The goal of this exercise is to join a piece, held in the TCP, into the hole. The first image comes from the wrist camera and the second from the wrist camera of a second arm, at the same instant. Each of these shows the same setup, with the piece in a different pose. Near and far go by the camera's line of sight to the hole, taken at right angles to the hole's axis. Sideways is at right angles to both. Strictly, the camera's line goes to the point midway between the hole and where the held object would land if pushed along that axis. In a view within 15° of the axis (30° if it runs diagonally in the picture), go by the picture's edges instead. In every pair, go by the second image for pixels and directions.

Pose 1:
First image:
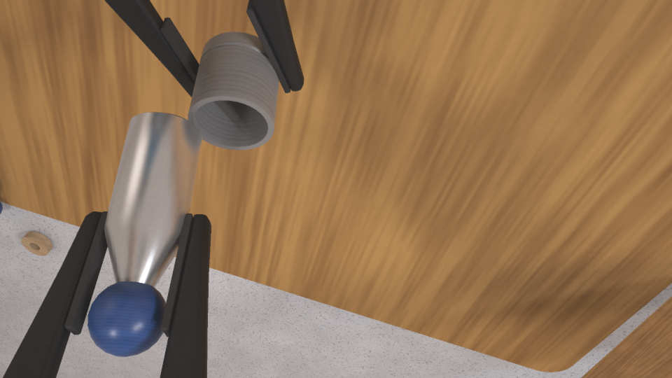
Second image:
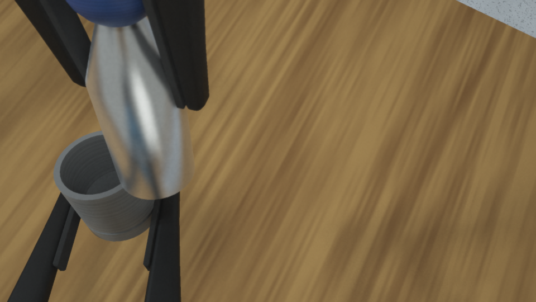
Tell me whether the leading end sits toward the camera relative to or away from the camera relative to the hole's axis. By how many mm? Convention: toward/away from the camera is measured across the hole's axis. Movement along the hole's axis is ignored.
Toward, 11.9 mm
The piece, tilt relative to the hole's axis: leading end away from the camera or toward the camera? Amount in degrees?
Toward, 4°
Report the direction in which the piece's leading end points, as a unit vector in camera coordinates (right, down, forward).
[-0.04, 0.70, 0.72]

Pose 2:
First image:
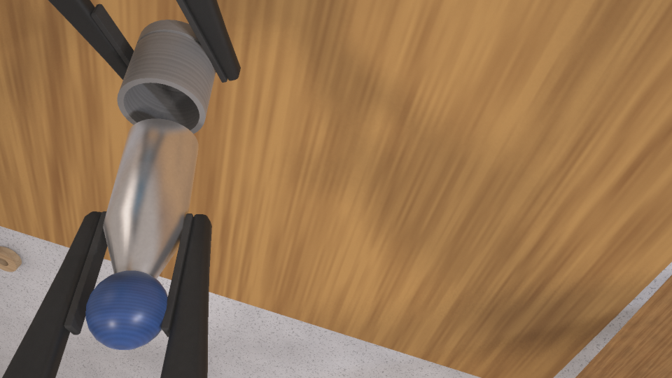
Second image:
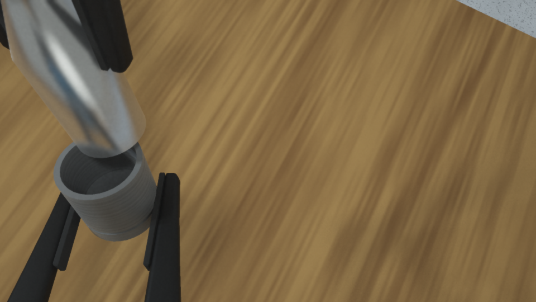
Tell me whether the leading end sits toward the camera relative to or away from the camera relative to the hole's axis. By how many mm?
Away, 4.7 mm
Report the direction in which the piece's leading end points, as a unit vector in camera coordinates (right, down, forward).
[0.08, 0.60, 0.80]

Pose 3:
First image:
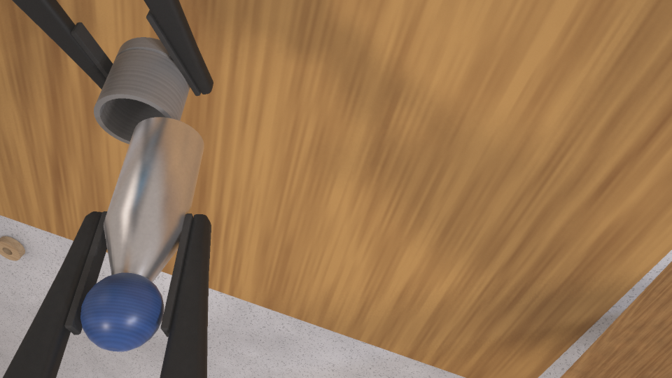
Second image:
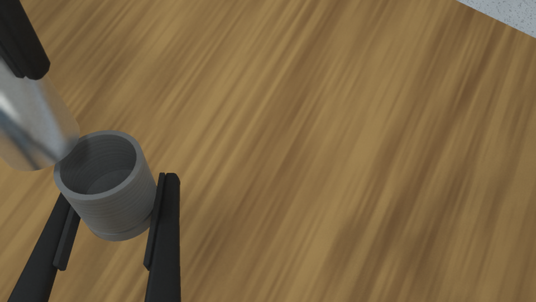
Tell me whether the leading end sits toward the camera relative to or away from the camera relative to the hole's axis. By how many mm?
Away, 8.5 mm
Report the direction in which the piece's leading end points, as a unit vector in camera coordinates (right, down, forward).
[0.04, 0.61, 0.79]

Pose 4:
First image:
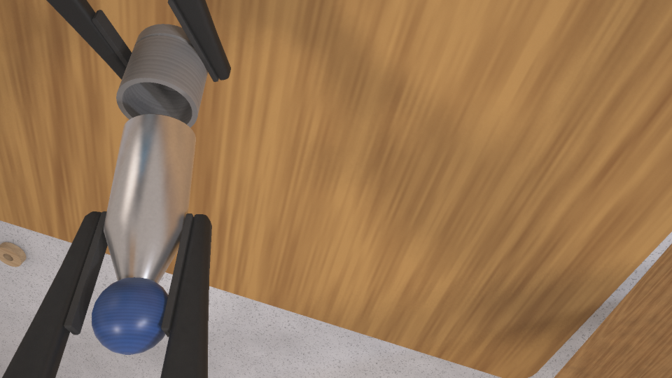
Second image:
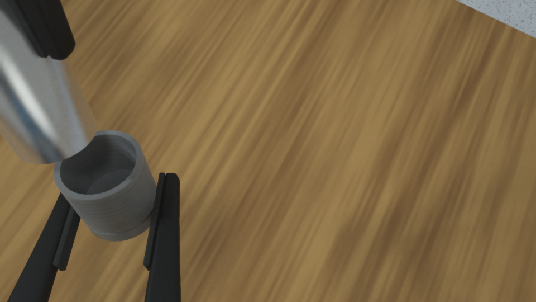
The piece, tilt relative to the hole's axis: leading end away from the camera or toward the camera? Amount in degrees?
Toward, 6°
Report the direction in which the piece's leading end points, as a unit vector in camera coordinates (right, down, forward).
[0.04, 0.69, 0.72]

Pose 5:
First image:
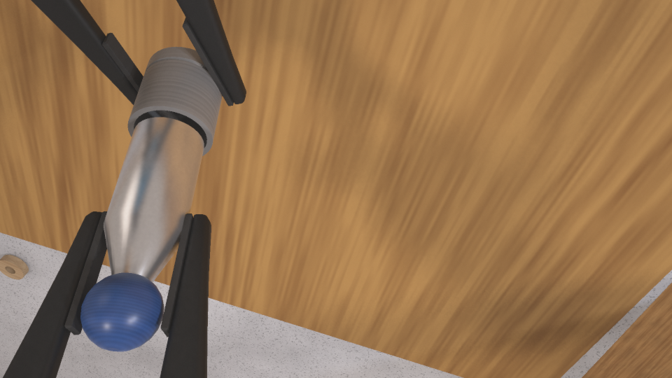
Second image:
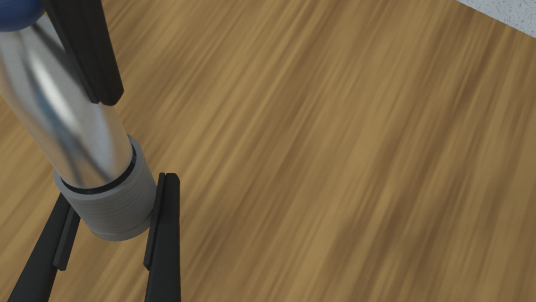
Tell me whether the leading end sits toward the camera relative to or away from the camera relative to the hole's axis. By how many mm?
0.0 mm
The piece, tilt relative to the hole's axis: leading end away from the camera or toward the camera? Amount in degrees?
0°
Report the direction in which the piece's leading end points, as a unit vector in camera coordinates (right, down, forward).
[0.01, 0.61, 0.79]

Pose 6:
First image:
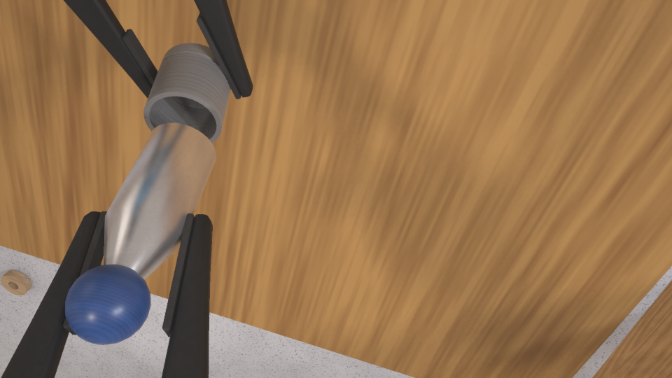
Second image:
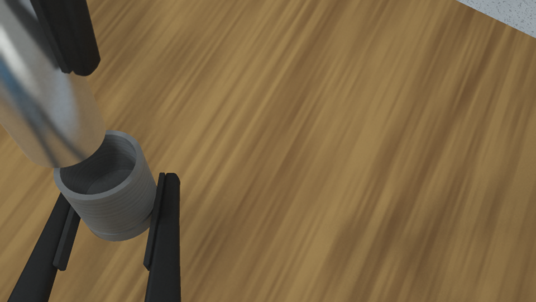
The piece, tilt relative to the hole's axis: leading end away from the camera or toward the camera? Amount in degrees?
Away, 7°
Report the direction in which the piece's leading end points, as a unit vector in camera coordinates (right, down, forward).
[-0.08, 0.54, 0.83]
